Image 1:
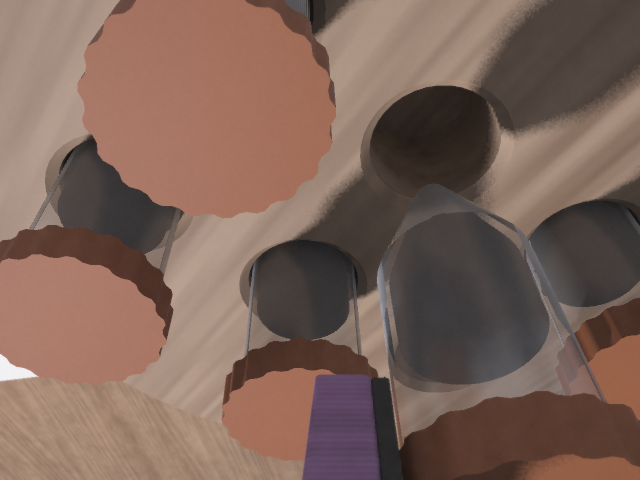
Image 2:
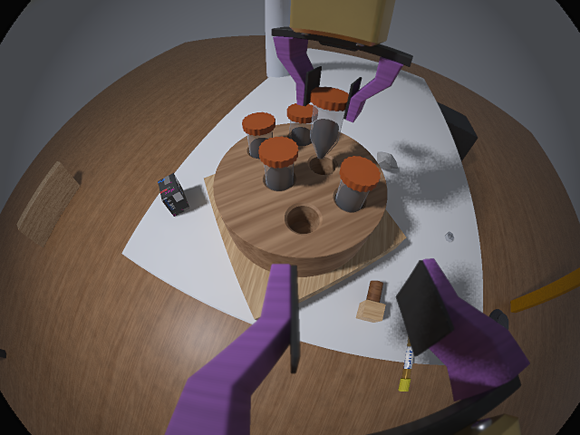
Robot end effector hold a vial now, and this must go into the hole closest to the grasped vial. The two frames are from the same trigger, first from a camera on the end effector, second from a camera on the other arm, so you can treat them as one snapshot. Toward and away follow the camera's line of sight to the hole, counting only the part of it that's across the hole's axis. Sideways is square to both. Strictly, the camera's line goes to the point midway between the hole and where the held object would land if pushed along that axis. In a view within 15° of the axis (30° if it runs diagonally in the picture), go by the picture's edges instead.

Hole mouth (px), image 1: (436, 151)
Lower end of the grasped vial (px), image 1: (431, 197)
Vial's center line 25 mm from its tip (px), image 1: (459, 288)
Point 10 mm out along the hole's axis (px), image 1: (445, 180)
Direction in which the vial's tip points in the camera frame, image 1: [-0.02, -0.61, 0.79]
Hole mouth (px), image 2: (322, 163)
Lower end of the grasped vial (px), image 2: (320, 157)
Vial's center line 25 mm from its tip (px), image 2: (324, 134)
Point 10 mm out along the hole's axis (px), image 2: (324, 156)
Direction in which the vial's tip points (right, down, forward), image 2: [-0.05, 0.55, 0.83]
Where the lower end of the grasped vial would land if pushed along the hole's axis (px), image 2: (319, 165)
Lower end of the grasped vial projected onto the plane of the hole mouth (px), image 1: (423, 166)

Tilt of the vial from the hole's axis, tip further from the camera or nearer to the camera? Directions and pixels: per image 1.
Further

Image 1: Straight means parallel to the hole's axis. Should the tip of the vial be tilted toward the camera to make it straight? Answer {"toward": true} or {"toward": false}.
{"toward": true}

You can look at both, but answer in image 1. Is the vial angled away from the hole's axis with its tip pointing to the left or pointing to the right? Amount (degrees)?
1 degree left

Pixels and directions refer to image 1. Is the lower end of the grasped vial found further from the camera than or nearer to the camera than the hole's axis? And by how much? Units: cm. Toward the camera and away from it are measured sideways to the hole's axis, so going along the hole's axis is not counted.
0.25 cm further
